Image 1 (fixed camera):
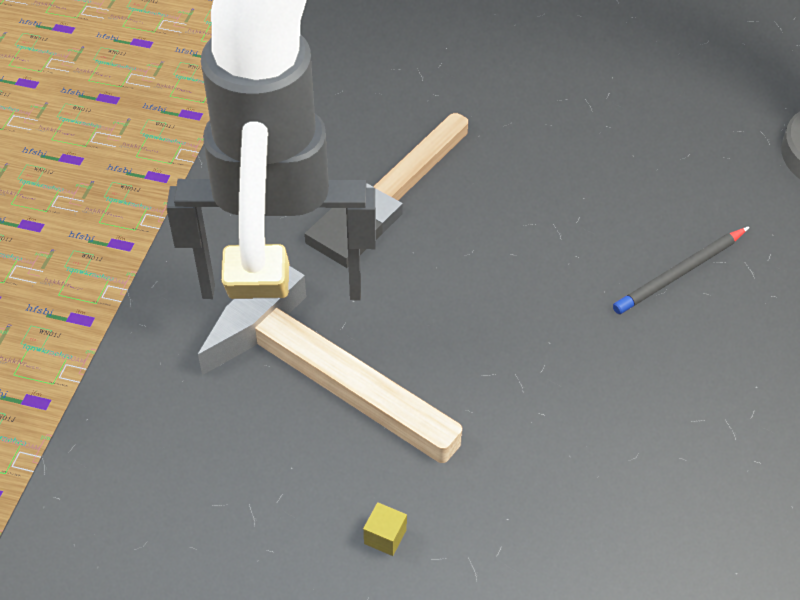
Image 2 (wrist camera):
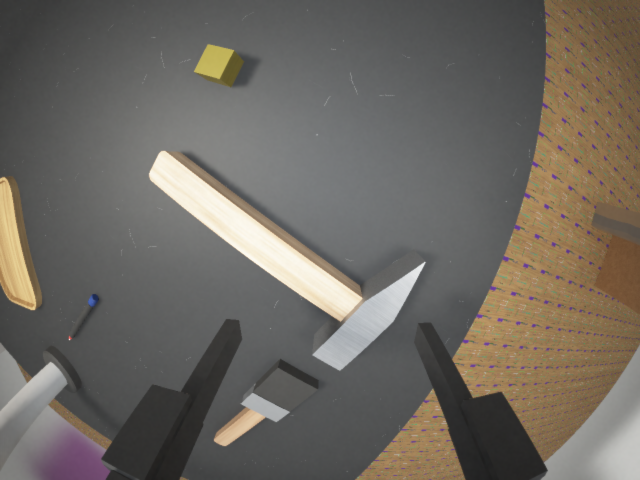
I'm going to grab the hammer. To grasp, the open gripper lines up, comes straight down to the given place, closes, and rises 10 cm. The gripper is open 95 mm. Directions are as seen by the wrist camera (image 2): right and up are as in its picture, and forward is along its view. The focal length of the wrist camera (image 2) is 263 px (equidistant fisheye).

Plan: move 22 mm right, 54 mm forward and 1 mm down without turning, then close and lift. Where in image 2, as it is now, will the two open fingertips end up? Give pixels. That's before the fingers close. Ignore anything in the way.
[291, 308] and [418, 308]

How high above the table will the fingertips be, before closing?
8 mm

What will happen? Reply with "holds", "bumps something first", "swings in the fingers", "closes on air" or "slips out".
holds
